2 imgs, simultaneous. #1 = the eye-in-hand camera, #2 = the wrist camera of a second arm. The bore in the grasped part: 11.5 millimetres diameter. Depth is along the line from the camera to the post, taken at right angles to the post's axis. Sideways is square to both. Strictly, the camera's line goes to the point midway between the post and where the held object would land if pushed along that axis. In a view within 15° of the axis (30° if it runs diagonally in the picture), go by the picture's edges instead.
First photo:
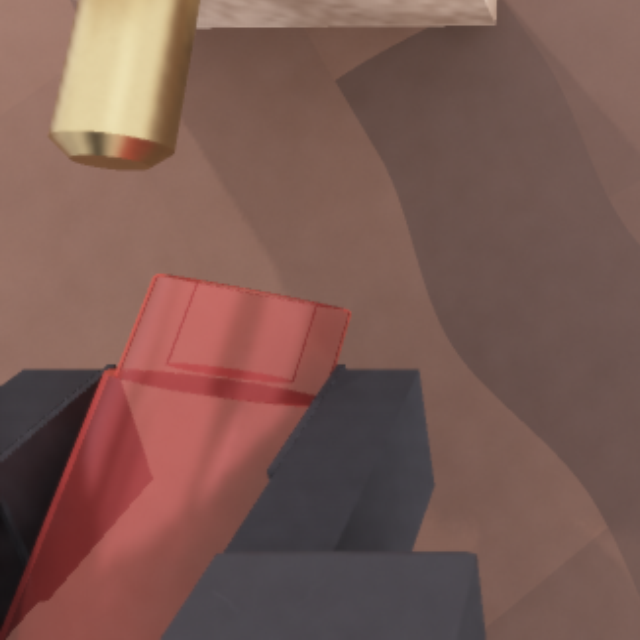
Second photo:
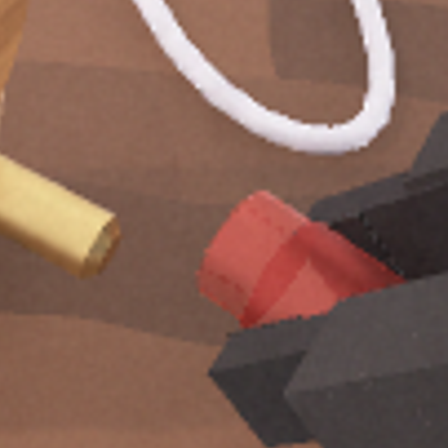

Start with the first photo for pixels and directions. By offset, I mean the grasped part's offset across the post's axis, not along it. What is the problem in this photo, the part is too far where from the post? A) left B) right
B

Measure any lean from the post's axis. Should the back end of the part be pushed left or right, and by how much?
Right, 10°

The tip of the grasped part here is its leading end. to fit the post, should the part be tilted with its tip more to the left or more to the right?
left
